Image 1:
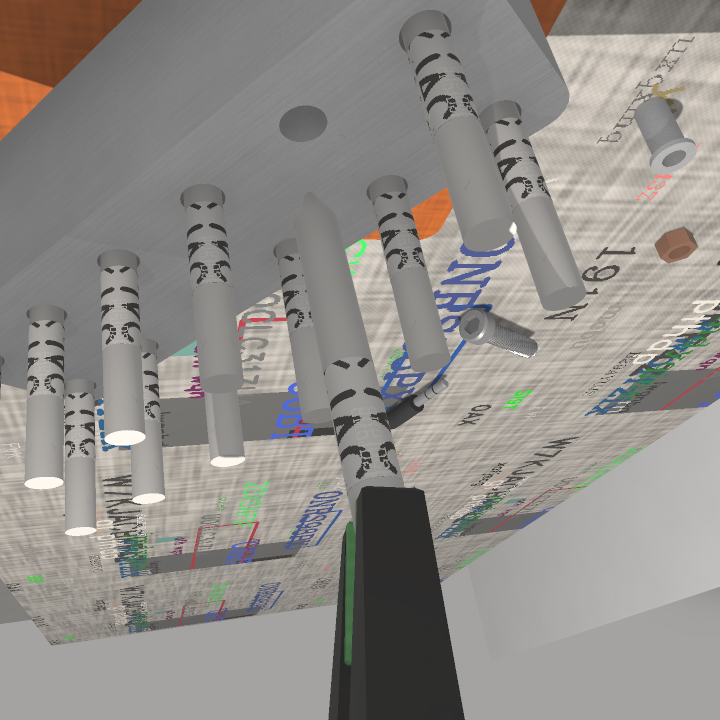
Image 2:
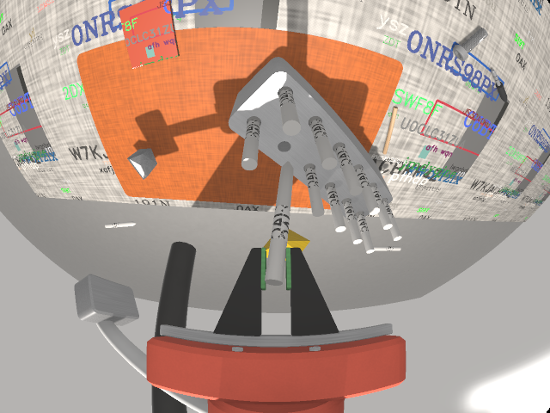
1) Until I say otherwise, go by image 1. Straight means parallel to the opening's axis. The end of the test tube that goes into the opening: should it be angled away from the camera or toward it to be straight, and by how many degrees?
Toward the camera, 7.6°
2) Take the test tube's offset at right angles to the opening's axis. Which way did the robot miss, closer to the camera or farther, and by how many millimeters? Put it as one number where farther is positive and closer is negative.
+1.7 mm
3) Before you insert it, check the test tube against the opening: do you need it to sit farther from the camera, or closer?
Closer
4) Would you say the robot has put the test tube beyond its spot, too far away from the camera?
Yes
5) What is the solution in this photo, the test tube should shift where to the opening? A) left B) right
B
